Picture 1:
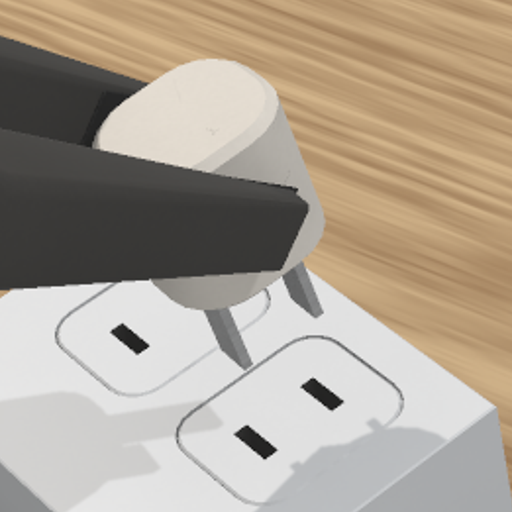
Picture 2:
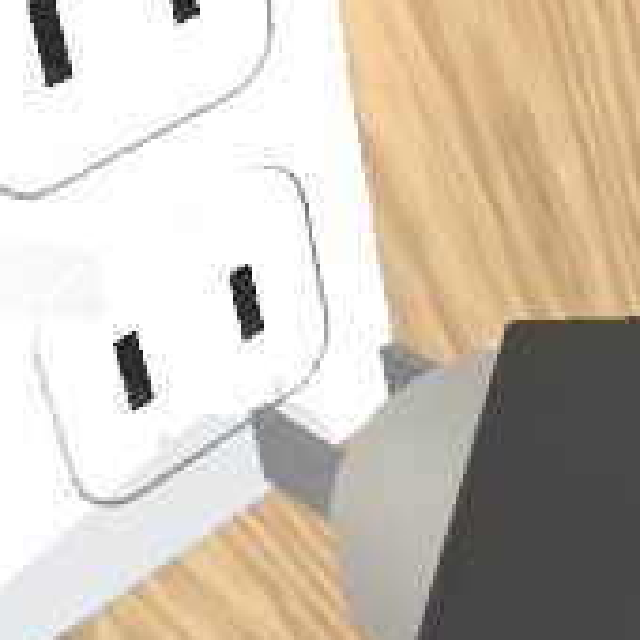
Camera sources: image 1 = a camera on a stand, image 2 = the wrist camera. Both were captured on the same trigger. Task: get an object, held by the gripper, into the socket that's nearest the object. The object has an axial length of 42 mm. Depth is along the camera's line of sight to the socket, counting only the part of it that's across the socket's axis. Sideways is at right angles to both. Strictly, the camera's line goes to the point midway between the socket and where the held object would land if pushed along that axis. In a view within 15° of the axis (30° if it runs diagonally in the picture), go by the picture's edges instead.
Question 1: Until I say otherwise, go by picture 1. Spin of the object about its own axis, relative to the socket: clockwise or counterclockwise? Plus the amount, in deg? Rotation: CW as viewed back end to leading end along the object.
clockwise, 4 degrees
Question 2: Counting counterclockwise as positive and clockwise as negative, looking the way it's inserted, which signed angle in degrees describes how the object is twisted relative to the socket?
-4°
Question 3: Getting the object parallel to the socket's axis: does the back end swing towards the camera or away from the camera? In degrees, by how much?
towards, 2 degrees
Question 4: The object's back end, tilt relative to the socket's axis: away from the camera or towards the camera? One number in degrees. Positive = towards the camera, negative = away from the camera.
-2
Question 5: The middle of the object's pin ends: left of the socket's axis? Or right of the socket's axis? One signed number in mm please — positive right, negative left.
0.5
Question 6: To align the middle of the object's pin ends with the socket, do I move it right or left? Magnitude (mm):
left, 0.5 mm
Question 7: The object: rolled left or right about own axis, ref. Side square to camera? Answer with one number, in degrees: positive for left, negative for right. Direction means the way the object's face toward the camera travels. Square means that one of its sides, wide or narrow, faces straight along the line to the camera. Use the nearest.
-19
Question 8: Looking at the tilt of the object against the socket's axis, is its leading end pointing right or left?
right
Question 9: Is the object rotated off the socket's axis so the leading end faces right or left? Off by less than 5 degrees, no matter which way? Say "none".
right
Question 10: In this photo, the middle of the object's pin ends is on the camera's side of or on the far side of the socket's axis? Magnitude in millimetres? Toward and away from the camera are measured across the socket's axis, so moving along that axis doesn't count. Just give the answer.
far side, 0.2 mm
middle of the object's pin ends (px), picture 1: (273, 333)
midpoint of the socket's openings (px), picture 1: (289, 417)
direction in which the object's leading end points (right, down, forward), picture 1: [0.30, 0.76, 0.57]
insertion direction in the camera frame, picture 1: [0.17, 0.78, 0.60]
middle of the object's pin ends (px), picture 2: (327, 407)
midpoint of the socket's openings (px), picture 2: (191, 336)
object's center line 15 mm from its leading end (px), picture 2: (444, 476)
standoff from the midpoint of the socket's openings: 17.1 mm
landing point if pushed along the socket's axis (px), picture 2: (196, 334)
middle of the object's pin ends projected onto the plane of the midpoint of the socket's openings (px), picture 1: (292, 416)
